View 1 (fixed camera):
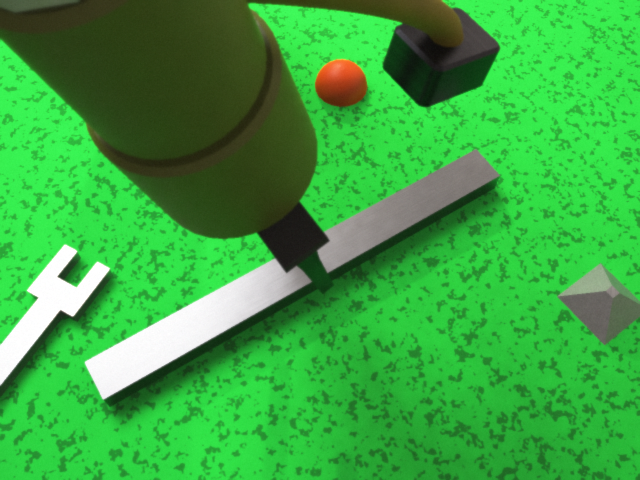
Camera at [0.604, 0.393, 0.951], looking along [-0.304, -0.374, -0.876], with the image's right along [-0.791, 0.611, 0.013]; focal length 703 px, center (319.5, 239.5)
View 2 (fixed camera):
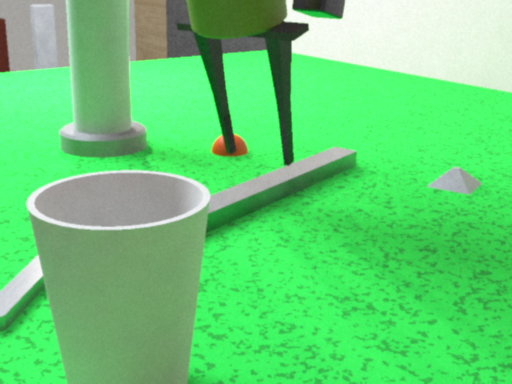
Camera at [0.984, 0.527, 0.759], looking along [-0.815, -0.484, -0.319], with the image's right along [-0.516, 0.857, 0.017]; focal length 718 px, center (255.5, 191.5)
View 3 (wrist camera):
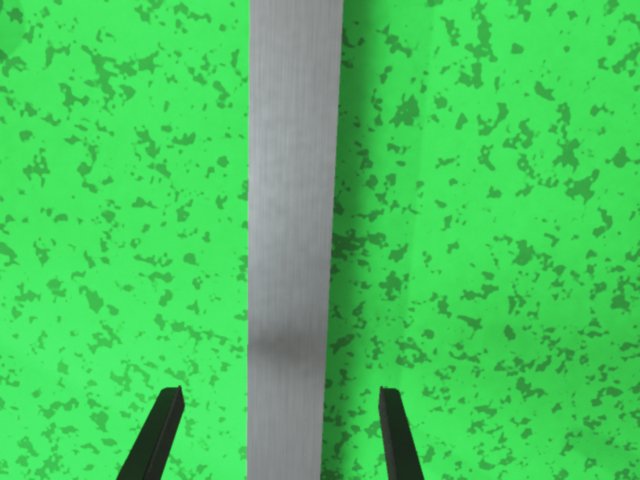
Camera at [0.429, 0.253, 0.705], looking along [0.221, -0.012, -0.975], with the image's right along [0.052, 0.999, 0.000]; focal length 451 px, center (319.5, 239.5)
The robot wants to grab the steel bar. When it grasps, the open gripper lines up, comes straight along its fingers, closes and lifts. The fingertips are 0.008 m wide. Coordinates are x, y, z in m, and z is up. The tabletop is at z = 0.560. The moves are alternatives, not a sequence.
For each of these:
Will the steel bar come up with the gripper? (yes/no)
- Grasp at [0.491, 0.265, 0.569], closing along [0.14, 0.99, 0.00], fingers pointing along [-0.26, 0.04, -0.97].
no
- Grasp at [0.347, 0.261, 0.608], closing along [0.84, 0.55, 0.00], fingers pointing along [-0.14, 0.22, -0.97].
no
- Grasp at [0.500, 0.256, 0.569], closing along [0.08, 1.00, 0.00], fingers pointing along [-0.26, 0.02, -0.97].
no
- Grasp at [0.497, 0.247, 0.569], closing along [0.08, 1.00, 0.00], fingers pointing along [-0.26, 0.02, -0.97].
yes
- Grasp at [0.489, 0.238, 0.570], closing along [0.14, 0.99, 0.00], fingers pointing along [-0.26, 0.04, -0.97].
yes
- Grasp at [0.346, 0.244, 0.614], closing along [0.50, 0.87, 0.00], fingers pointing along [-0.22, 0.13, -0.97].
no
